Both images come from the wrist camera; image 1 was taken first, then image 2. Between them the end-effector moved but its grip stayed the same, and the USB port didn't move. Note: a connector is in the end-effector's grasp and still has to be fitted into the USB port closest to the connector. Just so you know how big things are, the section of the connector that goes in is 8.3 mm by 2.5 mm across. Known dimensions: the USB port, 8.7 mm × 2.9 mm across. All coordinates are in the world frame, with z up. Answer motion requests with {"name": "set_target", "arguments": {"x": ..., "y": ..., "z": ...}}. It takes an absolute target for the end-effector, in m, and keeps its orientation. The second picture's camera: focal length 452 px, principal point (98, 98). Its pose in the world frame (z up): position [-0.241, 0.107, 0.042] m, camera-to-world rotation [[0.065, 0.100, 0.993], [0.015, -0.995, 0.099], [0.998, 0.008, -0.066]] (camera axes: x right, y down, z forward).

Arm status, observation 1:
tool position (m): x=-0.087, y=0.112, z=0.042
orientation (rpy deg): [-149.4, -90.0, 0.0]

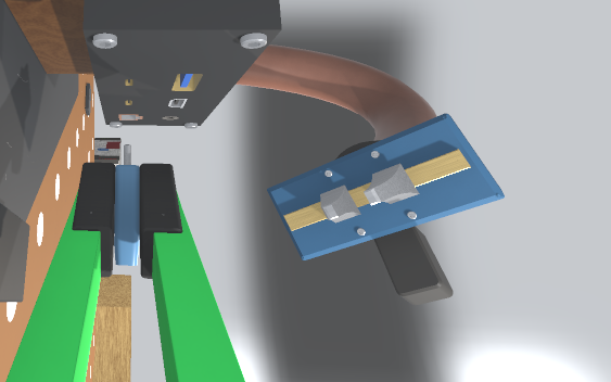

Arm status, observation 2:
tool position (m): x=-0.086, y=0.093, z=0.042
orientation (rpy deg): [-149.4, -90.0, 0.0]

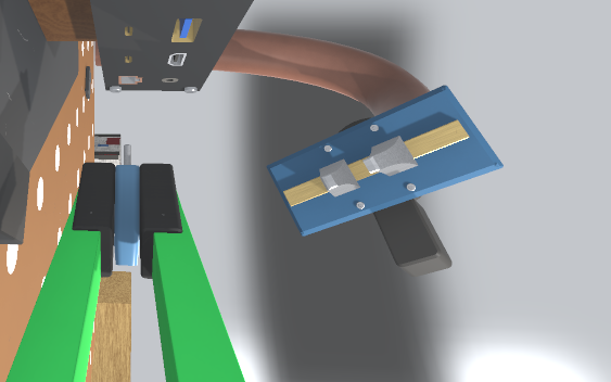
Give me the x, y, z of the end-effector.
x=-0.086, y=0.093, z=0.042
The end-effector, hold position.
{"name": "set_target", "arguments": {"x": -0.086, "y": 0.093, "z": 0.042}}
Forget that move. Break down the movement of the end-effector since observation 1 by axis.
x=0.001, y=-0.019, z=0.000
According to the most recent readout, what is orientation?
[-149.4, -90.0, 0.0]
